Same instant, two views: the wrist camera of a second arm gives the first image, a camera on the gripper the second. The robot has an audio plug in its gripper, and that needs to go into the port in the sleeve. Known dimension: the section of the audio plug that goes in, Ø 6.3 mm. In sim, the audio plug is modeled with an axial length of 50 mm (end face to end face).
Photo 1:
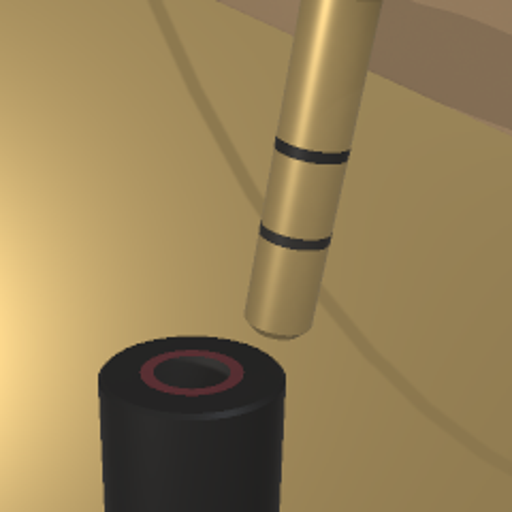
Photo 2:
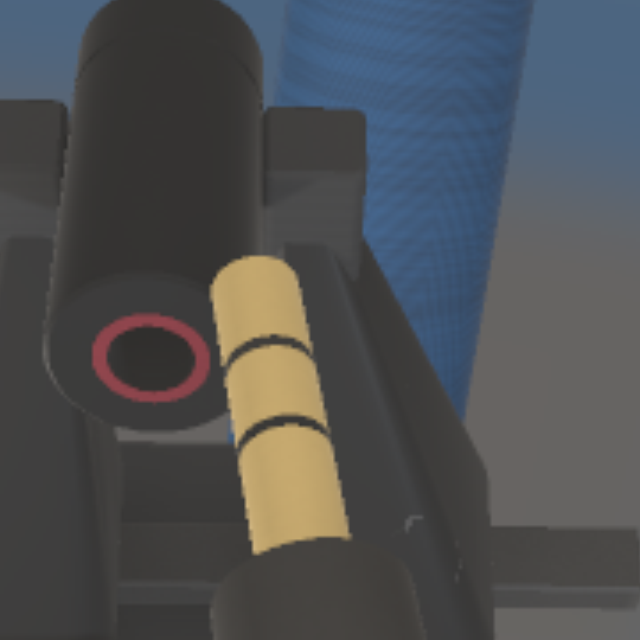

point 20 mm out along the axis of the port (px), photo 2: [137, 555]
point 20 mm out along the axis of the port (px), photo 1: [192, 135]
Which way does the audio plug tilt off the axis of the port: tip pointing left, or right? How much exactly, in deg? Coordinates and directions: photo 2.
left, 8.0°
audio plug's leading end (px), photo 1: [276, 329]
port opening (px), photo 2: [151, 359]
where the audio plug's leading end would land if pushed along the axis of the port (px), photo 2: [253, 276]
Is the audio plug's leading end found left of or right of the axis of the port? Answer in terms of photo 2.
right
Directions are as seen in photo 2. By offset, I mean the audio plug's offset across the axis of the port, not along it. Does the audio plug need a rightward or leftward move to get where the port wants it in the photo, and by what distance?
Leftward, 7.3 mm
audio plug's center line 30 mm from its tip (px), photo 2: [312, 603]
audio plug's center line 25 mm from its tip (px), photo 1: [332, 45]
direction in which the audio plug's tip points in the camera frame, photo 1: [-0.14, 0.81, 0.57]
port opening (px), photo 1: [192, 372]
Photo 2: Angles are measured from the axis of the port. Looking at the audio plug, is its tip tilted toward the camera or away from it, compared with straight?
toward
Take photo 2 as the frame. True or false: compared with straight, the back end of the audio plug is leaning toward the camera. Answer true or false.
false
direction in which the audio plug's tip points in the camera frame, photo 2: [-0.17, -0.79, 0.58]
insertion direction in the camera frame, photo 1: [0.00, 0.84, 0.54]
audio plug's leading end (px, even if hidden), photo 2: [253, 280]
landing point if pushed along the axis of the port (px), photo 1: [275, 333]
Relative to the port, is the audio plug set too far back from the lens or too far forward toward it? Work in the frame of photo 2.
Too far forward toward the lens, 8.7 mm.
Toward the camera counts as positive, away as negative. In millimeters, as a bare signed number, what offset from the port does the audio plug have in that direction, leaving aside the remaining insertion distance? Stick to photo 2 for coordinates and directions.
8.7
